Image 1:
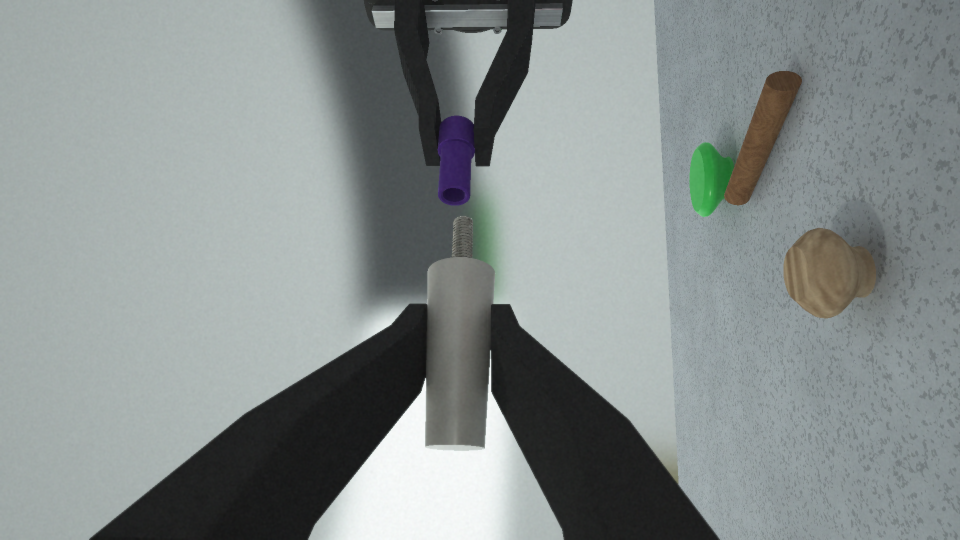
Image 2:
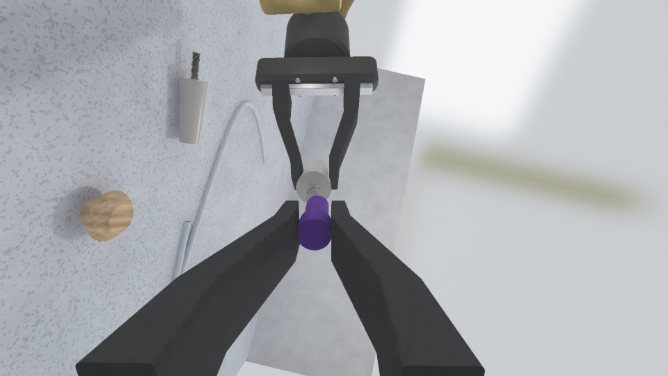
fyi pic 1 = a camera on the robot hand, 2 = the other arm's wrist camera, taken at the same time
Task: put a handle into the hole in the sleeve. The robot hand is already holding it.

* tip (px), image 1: (463, 221)
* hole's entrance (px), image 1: (453, 196)
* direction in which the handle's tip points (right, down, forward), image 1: [0.02, -0.87, 0.49]
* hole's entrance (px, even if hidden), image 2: (317, 205)
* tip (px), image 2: (311, 199)
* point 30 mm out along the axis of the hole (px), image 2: (319, 190)
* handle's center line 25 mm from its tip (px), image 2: (313, 187)
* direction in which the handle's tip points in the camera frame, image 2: [0.00, 0.28, -0.96]
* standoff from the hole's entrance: 12.3 mm
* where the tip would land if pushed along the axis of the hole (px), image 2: (310, 206)
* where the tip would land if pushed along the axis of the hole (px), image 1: (464, 196)

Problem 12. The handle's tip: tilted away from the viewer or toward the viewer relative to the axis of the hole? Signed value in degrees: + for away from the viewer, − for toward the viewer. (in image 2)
0

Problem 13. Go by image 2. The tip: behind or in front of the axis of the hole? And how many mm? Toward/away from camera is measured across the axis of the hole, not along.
behind, 0.8 mm

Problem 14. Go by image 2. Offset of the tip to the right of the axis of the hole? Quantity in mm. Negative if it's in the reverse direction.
-4.2

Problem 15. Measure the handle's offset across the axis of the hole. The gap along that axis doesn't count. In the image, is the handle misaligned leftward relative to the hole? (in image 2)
Yes
